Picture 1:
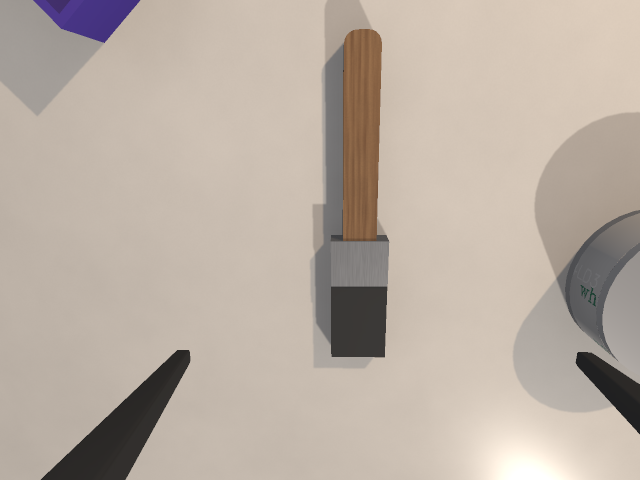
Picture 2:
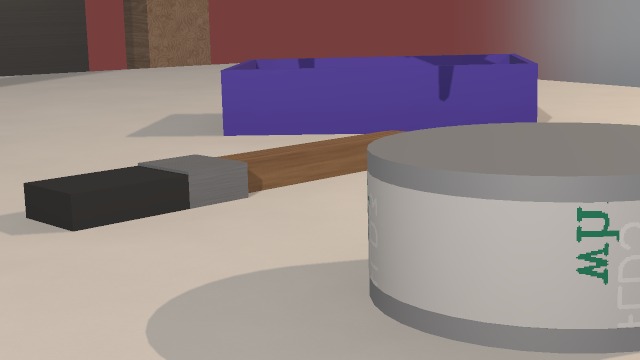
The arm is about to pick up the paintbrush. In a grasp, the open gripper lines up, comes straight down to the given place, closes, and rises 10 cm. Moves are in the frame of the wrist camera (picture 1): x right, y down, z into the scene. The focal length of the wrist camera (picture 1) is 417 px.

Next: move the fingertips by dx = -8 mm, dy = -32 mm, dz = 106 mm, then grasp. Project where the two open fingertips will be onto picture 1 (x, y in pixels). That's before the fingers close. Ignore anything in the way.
(239, 236) and (433, 235)

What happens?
The fingers miss it, and close on air.

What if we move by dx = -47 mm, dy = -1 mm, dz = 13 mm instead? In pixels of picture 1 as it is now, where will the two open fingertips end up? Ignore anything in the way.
(45, 340) and (385, 342)

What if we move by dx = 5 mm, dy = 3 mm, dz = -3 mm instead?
(204, 369) and (603, 372)

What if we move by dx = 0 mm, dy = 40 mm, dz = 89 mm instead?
(248, 388) and (459, 390)

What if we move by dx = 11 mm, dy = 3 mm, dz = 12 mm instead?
(242, 352) and (590, 354)
